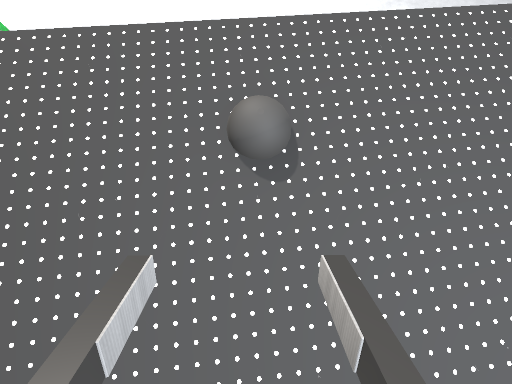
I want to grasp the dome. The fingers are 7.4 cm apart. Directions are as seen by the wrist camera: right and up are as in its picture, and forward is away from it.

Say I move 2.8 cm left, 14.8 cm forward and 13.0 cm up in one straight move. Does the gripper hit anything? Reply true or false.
true
